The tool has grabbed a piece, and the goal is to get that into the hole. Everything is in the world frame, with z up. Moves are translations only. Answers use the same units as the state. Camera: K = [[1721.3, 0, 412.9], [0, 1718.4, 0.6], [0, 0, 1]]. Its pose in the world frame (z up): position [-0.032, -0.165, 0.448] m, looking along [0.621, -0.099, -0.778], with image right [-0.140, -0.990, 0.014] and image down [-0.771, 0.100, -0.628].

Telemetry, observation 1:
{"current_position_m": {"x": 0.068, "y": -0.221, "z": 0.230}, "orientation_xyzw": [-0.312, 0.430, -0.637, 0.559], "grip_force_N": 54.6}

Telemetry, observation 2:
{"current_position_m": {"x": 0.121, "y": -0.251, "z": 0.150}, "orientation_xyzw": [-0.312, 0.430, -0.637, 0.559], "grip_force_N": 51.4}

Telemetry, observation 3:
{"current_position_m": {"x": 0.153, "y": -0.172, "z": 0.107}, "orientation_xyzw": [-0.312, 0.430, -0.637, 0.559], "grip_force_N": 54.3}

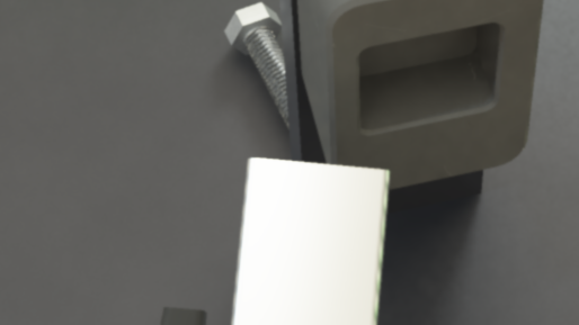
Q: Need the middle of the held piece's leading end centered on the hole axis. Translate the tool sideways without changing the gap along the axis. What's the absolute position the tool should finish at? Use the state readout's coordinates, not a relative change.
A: {"x": 0.157, "y": -0.204, "z": 0.103}
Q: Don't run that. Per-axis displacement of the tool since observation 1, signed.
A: {"x": 0.085, "y": 0.049, "z": -0.123}
